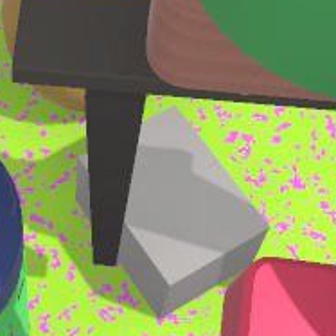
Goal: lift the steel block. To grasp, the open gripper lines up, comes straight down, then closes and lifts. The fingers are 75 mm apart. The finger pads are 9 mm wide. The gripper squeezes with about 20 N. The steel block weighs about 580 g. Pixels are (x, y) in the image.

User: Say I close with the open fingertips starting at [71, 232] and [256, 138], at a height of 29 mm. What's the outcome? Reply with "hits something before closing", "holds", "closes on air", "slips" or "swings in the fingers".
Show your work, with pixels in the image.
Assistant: Way in: clear.
The fingers overlap it by 3 mm from their tips.
Width at the pads: 40 mm
Once gripped, the pads press on it head-on.
Weight: about 580 g
Center of mass: [167, 212], 5 mm horizontally from the middle of where it's gripped
The pads can hold that.
Answer: holds
